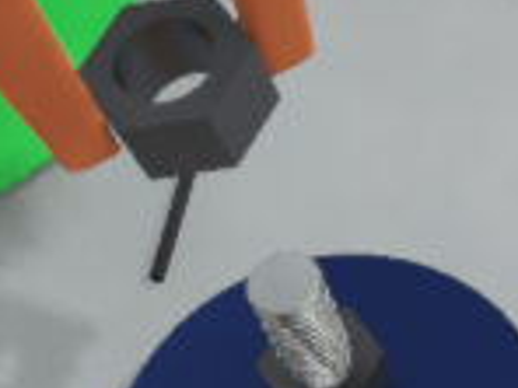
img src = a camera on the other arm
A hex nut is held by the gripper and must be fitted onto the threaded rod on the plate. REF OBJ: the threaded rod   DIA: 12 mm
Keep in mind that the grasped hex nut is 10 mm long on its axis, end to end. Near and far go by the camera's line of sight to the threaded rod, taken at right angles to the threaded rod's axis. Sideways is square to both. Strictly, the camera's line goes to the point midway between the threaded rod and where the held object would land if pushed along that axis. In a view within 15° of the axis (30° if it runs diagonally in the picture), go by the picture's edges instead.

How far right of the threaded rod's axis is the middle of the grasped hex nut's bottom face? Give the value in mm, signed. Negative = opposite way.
-0.8
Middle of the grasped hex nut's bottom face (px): (196, 113)
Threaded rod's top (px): (283, 281)
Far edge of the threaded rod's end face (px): (269, 254)
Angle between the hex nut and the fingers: 4.0 degrees
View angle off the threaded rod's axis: 34.1 degrees
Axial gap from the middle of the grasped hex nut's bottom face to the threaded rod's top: 43.2 mm
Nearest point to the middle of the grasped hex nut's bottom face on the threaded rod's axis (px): (199, 105)
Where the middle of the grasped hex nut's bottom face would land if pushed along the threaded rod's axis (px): (280, 288)
